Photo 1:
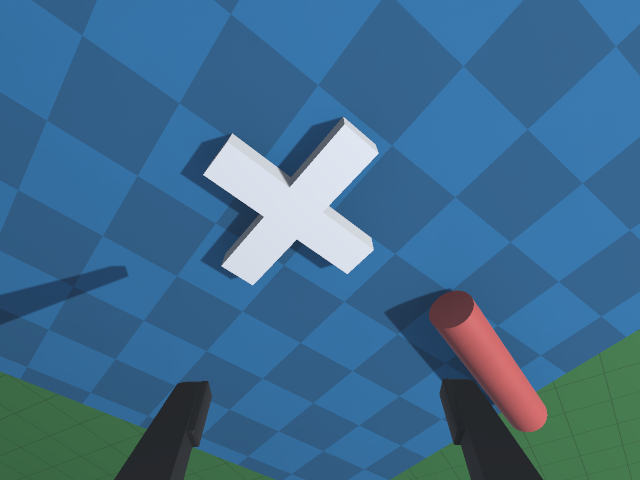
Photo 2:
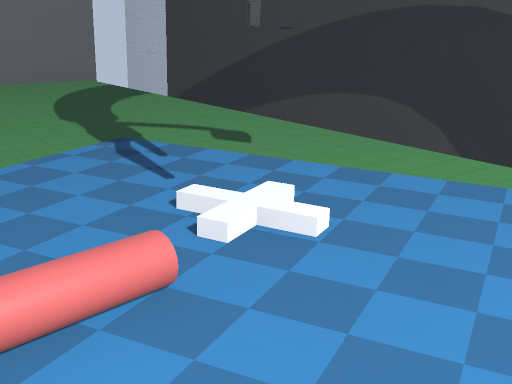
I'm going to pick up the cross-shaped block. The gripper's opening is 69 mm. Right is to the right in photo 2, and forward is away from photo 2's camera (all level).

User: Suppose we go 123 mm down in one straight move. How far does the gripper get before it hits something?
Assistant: About 118 mm
